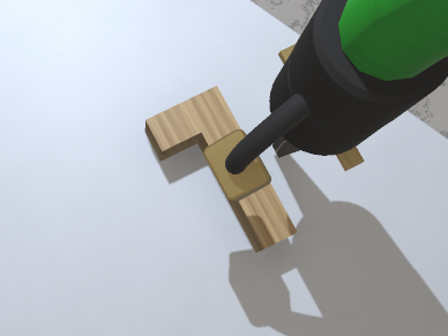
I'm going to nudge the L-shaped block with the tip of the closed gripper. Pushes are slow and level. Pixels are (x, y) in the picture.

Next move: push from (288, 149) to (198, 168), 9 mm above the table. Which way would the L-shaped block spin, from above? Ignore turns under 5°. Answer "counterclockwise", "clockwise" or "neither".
neither
